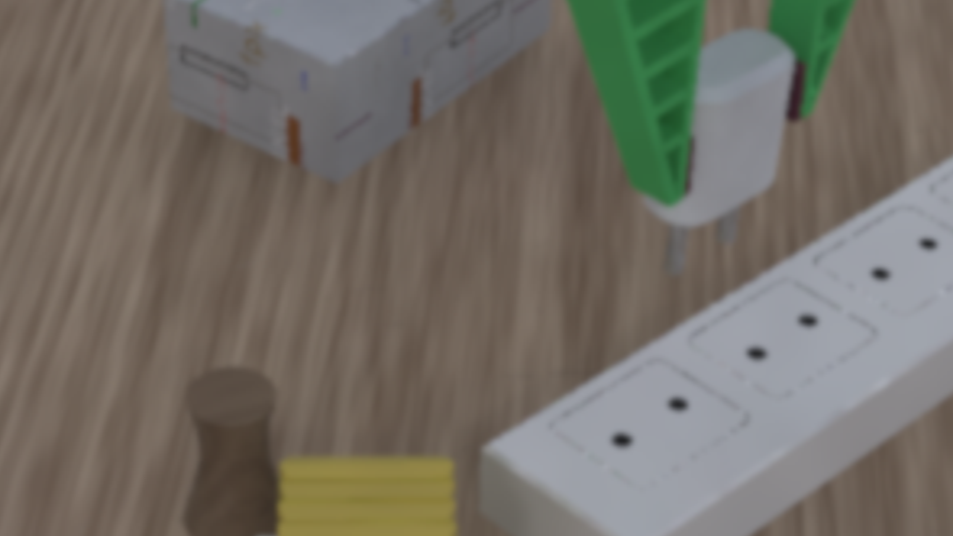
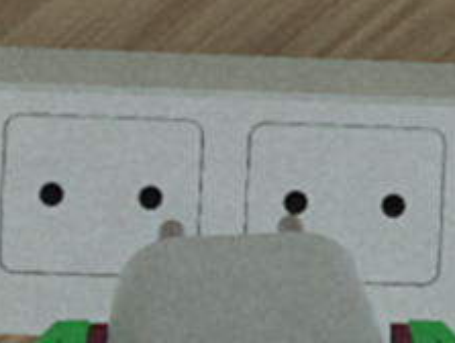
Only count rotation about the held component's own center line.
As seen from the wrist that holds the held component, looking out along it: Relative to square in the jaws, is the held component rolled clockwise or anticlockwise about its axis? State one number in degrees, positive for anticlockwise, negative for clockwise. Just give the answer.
0
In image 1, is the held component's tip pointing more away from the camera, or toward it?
Away
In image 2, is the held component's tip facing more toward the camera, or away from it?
Away
